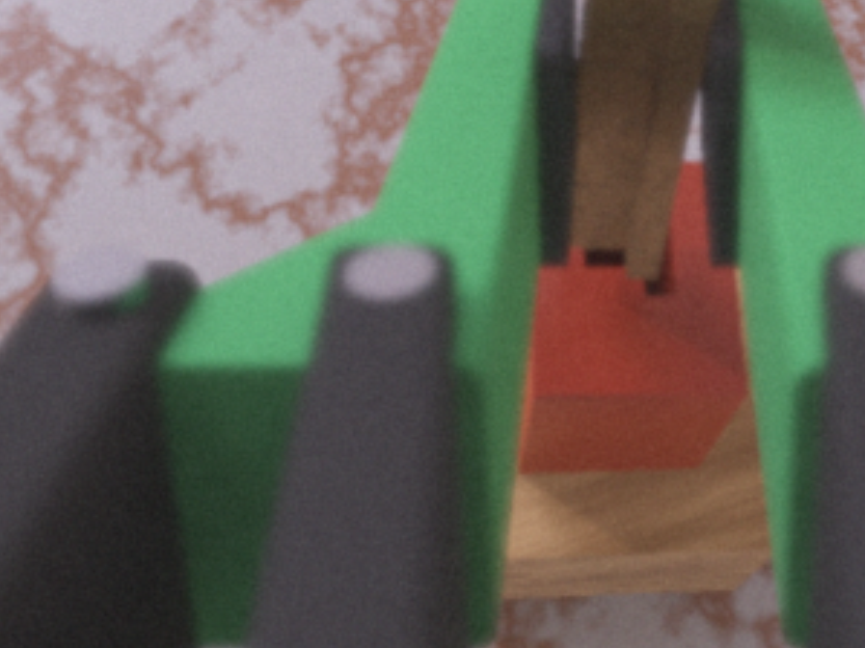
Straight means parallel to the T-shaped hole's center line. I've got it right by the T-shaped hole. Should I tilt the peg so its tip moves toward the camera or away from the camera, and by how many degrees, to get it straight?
Tip away from the camera, 2°

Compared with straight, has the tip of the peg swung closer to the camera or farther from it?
closer

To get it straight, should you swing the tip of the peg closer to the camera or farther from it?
farther

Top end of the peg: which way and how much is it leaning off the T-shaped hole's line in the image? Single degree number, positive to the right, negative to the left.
-3°

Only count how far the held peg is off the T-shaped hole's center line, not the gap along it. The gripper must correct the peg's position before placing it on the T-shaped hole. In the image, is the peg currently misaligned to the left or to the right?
To the left

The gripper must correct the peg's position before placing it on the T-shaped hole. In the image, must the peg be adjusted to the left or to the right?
To the right

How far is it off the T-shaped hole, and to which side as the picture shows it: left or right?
2 mm to the left

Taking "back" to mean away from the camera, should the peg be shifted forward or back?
back

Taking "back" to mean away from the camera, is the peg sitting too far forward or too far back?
too far forward
